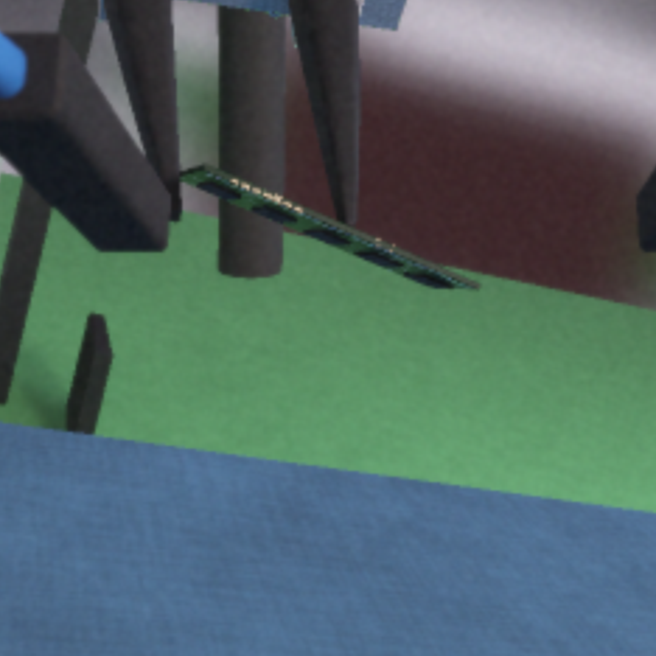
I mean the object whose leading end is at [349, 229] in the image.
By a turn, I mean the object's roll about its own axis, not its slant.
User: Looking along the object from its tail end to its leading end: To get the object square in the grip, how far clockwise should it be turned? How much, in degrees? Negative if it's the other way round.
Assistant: 18
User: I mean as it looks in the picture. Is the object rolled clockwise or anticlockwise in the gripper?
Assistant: clockwise
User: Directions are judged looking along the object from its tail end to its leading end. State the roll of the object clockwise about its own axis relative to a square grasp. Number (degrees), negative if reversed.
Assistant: -18
